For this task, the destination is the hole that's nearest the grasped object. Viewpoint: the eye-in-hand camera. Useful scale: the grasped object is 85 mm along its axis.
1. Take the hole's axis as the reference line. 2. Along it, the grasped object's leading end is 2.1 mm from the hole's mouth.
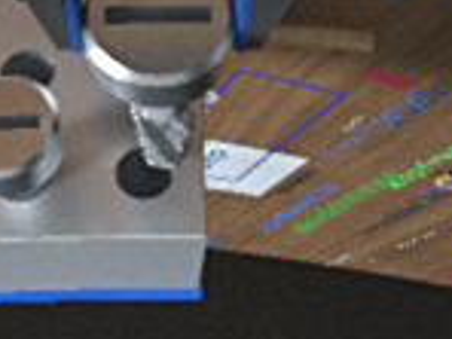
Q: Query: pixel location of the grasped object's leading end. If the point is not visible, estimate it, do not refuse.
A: (165, 143)
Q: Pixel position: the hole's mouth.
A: (144, 172)
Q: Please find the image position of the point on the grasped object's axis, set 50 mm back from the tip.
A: (161, 80)
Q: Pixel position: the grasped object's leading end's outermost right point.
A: (190, 143)
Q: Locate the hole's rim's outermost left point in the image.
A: (114, 173)
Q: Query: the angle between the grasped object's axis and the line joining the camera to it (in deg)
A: 18°
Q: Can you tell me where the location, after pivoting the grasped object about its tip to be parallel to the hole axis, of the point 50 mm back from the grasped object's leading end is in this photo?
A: (166, 56)
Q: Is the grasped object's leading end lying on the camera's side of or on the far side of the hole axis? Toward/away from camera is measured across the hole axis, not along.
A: far side
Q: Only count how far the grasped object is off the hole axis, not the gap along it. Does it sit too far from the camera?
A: Yes.
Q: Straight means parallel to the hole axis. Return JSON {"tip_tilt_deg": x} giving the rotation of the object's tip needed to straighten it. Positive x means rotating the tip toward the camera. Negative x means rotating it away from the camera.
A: {"tip_tilt_deg": 8}
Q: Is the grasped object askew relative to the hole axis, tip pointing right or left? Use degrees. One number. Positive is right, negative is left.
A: 1
